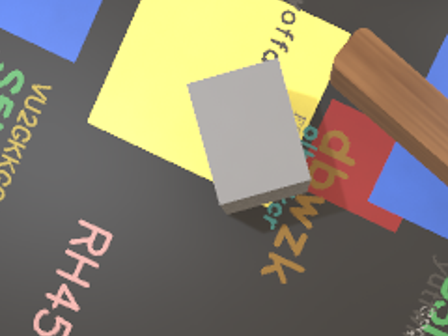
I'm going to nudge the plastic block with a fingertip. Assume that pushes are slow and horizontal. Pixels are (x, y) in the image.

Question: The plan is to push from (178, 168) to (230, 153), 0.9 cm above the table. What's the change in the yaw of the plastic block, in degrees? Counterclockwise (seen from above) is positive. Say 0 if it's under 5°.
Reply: 0
